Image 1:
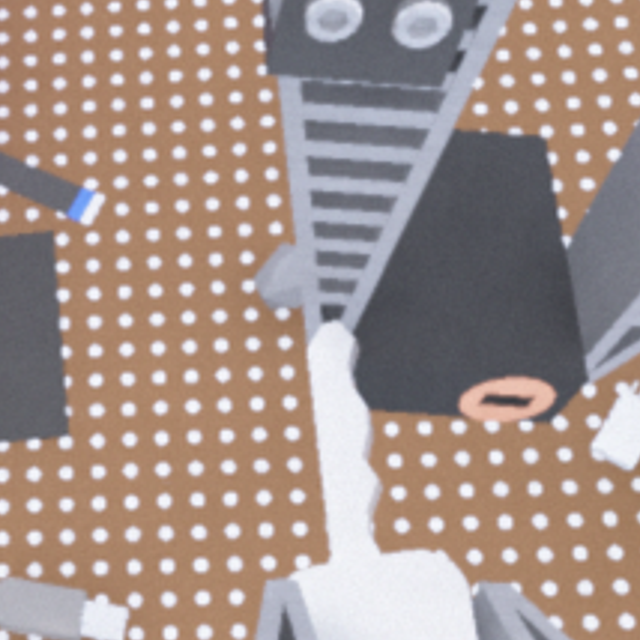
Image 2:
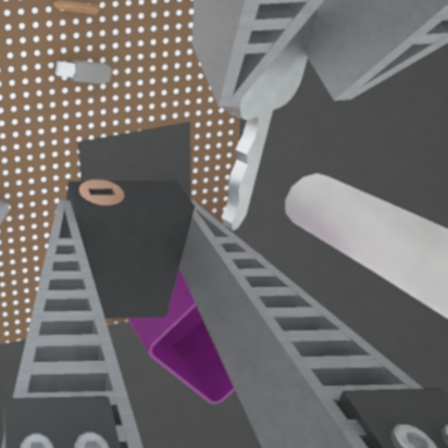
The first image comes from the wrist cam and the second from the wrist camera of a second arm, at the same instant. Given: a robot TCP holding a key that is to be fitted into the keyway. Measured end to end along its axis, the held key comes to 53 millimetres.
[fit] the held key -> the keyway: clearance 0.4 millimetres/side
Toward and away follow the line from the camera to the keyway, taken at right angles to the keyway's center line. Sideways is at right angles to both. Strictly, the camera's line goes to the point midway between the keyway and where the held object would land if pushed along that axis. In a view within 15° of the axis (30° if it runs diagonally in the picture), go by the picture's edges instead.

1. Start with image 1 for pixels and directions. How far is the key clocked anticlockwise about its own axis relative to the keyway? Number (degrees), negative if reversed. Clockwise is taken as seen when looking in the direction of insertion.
29

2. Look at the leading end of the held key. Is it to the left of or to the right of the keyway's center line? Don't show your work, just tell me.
left

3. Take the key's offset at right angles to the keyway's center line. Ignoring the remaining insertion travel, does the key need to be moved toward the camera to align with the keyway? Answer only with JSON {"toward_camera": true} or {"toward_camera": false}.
{"toward_camera": false}

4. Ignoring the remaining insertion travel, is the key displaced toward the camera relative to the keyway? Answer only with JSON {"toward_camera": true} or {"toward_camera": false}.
{"toward_camera": true}

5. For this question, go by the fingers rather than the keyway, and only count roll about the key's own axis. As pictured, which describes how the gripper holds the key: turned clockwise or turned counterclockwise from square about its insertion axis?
It's held turned counterclockwise from square.

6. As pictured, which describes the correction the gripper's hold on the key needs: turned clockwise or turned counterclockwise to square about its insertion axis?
It needs to be turned clockwise.
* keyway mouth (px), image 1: [506, 400]
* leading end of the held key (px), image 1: [332, 327]
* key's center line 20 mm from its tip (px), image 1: [351, 472]
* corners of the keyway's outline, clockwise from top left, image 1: [485, 392], [536, 396], [527, 408], [476, 404]
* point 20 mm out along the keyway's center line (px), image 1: [525, 535]
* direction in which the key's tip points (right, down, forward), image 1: [0.00, -0.88, 0.47]
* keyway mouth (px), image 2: [101, 191]
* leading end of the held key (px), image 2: [230, 226]
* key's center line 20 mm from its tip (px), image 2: [247, 155]
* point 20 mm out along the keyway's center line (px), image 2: [110, 127]
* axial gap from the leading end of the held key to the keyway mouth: 1 mm
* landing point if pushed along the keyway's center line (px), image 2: [230, 228]
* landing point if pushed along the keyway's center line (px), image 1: [332, 321]

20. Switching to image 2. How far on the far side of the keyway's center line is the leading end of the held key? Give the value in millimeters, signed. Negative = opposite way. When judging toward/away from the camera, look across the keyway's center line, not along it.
-2
